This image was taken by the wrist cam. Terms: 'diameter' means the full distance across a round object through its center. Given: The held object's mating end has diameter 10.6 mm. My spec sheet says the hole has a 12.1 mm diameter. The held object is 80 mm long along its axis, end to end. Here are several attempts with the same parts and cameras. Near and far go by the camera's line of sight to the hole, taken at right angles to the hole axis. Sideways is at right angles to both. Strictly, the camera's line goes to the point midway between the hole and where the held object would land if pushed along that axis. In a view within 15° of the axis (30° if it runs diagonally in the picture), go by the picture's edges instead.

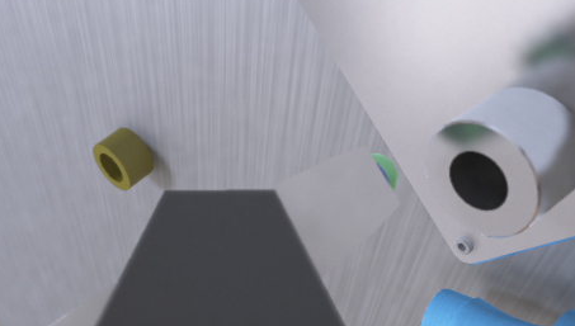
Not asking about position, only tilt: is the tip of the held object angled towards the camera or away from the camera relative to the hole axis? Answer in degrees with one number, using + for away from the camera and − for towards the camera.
0
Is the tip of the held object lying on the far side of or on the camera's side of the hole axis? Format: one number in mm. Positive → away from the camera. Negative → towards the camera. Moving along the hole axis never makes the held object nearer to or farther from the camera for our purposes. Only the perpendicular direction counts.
7.2
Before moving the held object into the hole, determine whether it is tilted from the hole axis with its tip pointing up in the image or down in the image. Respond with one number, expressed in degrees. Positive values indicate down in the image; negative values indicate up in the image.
0
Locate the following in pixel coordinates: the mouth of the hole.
(477, 181)
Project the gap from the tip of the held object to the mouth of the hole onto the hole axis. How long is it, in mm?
10.2 mm

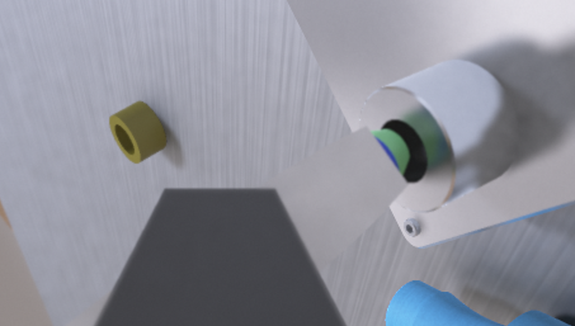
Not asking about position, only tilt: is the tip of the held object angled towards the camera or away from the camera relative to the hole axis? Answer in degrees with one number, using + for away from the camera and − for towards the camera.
-4
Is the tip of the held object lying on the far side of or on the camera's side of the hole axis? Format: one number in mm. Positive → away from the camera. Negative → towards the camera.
0.6
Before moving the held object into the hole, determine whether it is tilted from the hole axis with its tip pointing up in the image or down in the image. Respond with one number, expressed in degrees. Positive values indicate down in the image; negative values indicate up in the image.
-10
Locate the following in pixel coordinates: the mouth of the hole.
(402, 151)
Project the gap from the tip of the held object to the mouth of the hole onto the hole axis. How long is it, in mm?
0.8 mm

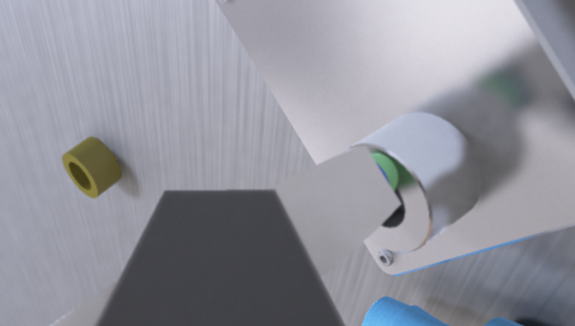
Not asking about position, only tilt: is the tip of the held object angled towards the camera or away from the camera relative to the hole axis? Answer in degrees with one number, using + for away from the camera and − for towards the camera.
0
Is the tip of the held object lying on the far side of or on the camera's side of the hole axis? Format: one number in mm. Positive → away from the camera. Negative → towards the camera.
-5.6
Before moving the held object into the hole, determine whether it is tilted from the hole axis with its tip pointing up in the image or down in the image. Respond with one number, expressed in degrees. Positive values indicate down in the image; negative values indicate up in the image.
0
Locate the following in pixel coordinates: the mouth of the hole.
(379, 200)
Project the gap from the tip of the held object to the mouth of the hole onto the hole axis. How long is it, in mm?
0.2 mm
